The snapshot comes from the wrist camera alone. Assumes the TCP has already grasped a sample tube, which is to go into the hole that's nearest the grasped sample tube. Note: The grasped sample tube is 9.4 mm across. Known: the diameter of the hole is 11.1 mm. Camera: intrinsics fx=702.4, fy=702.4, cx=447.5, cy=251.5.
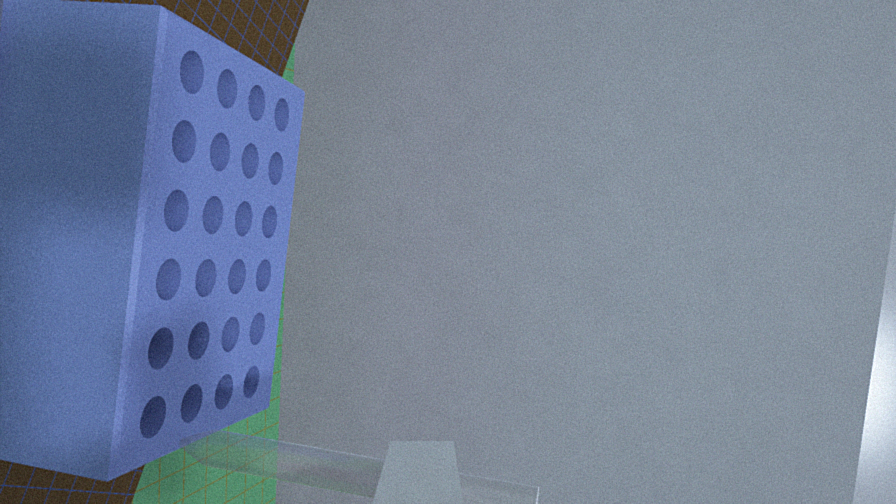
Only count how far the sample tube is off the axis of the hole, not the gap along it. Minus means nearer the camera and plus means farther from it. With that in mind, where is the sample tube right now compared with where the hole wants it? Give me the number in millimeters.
+3.9 mm
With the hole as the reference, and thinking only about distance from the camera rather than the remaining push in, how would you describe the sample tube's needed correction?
Closer to the camera
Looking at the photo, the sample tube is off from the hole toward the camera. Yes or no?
No
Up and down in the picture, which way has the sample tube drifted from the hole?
Down
